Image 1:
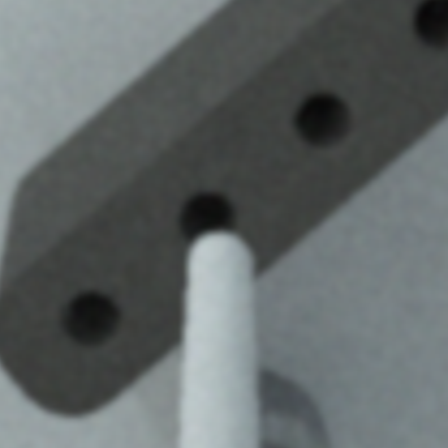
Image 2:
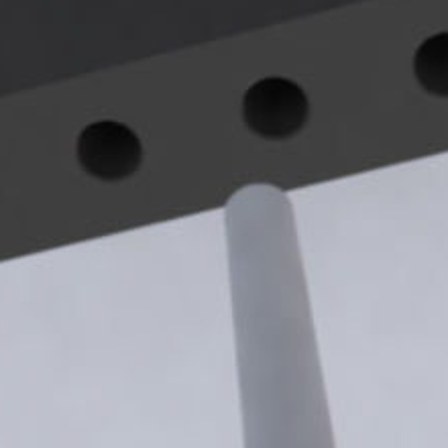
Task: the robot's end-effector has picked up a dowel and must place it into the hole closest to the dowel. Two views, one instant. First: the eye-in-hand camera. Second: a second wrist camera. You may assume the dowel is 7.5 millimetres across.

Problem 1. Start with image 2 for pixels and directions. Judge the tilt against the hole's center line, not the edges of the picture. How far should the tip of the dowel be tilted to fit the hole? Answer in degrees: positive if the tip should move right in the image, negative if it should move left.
+6°
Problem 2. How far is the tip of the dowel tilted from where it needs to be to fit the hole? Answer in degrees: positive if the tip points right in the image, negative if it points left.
-6°
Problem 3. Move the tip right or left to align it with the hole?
Right
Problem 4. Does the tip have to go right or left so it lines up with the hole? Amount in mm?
Right, 1.1 mm
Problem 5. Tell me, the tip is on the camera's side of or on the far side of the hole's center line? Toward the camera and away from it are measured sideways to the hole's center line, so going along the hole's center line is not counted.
Far side
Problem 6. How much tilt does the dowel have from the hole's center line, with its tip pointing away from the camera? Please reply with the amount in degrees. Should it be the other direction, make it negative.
+1
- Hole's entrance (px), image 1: (208, 221)
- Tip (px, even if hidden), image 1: (221, 260)
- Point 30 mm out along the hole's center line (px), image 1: (227, 317)
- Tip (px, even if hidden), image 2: (258, 211)
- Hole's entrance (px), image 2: (275, 108)
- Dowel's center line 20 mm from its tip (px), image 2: (271, 311)
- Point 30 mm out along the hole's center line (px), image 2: (267, 236)
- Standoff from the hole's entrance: 20.5 mm
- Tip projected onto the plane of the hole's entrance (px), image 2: (264, 127)
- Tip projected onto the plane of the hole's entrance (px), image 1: (209, 201)
